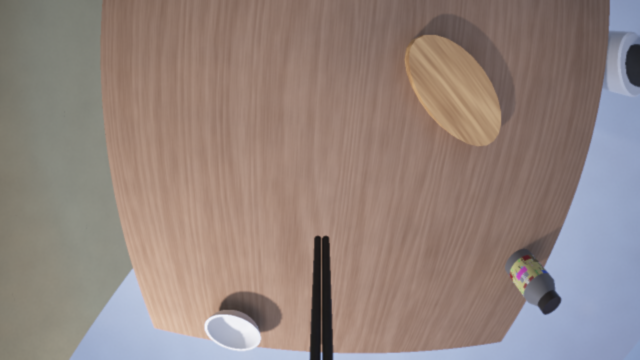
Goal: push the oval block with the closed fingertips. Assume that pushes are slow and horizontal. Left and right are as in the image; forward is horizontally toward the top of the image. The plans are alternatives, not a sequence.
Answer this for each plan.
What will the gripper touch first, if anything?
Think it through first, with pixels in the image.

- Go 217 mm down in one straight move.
Path of the gripper's tip: (321, 253) to (322, 134)
Height above the table: 180 mm to -37 mm
After 181 mm, a finger hits the table at (322, 134).
Answer: The table

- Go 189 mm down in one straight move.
Path of the gripper's tip: (321, 253) to (322, 141)
Height above the table: 180 mm to -9 mm
After 181 mm, a finger hits the table at (322, 134).
Answer: The table

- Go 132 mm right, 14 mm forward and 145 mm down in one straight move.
Path of the gripper's tip: (321, 253) to (463, 142)
Height above the table: 180 mm to 35 mm
Nothing is in the way.
Answer: Nothing

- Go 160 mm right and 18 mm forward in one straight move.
Path of the gripper's tip: (321, 253) to (596, 207)
Height above the table: 180 mm to 180 mm
Nothing is in the way.
Answer: Nothing

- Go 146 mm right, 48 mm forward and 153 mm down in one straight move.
Path of the gripper's tip: (321, 253) to (477, 106)
Height above the table: 180 mm to 27 mm
Nothing is in the way.
Answer: Nothing
